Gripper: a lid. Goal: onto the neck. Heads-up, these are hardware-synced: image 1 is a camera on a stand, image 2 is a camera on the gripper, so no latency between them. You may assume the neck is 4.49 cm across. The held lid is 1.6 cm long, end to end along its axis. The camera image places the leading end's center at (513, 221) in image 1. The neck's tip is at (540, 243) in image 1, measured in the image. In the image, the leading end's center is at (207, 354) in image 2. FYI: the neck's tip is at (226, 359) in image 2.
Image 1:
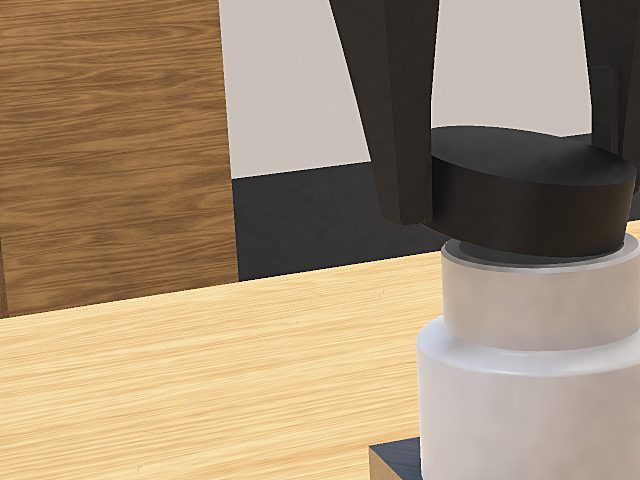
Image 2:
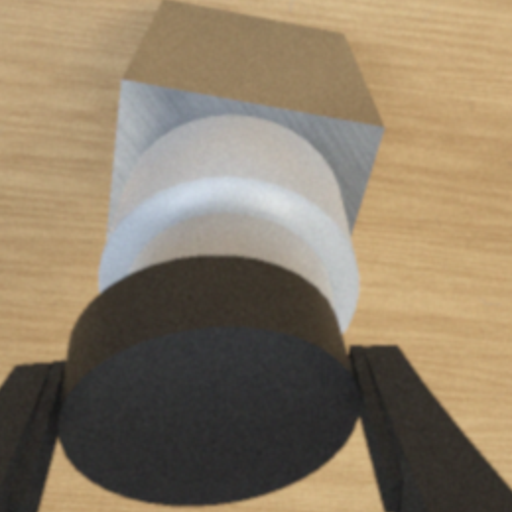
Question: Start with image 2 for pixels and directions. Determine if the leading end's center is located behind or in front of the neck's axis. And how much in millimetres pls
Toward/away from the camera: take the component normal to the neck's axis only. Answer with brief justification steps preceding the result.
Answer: Image 2: leading end at (207, 354), neck at (226, 359)
Image 1: leading end at (513, 221), neck at (540, 243)
Let g be the gap along the axis, d the offset away from image 2's camera, and s the offset to the right in image 2
s ≈ -3.6 mm
In image 2 it looks -0.8 mm out along the axis: 0.67 g + 0.74 d + 0.01 s = -0.8
In image 1 it looks 5.2 mm out along the axis: 0.97 g - 0.2 d + 0.13 s = 5.2
Solving: g = 4.7 mm, d = -5.3 mm
Answer: in front, 5.3 mm
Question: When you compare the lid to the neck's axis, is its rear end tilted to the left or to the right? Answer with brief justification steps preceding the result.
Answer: Leading end at (207, 354)
10 mm back along its center line: (210, 399)
If it were straight, that would be at (203, 394)
The difference has a component of 7.4 px to the right
At about 5.84 px/mm, that's 7.4 / 5.84 = 1.3 mm
Its rear end leans asin(1.3 / 10) = 7° that way, so its leading end points to the left
Answer: right
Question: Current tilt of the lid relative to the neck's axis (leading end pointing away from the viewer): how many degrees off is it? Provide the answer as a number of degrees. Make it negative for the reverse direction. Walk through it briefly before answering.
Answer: If it were straight, the lid would be seen about 42° from end-on
It's seen about 50° from end-on
Its rear end leans 50 - 42 = 8° away from the viewer, so its leading end points toward the viewer
Answer: -8
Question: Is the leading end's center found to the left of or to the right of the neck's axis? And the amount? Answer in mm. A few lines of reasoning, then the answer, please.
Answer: Leading end at (207, 354), neck at (226, 359)
Gap along the axis ≈ 4.8 mm
Pushed straight on, it lands at (208, 337)
Its miss has a component of 18.9 px to the left
Scale that way ≈ 5.22 px/mm
Offset = 18.9 / 5.22 = 3.6 mm
Answer: left, 3.6 mm
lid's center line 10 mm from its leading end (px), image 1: (520, 178)
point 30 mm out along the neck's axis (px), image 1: (538, 111)
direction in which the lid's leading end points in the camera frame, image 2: [-0.12, -0.62, 0.77]
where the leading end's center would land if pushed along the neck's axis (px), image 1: (513, 241)
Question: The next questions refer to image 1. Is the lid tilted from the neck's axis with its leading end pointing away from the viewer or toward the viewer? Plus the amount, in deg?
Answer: away, 3°
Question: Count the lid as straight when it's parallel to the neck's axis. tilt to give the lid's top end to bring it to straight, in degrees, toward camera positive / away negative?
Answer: -3°
